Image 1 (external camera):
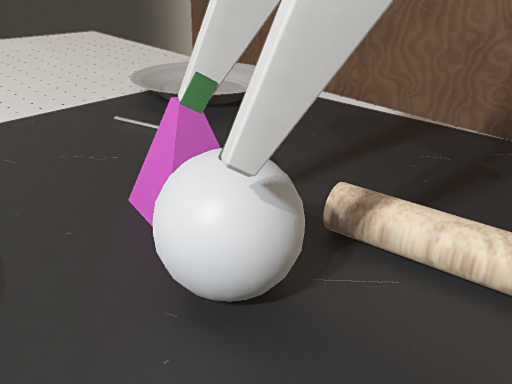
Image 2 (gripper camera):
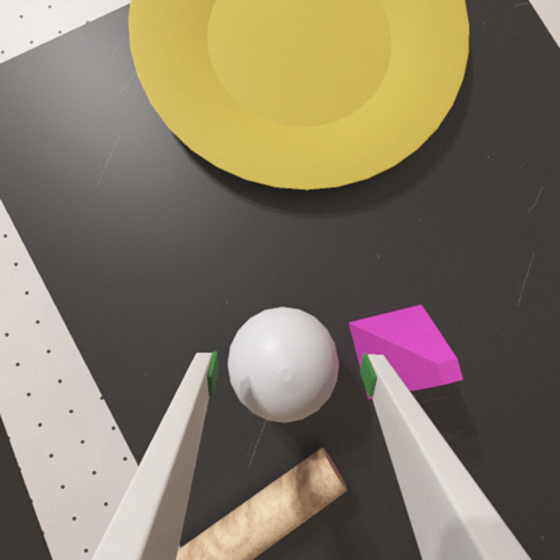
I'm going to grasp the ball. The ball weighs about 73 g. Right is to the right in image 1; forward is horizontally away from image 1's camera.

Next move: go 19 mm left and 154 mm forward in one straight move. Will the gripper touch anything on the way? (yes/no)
no
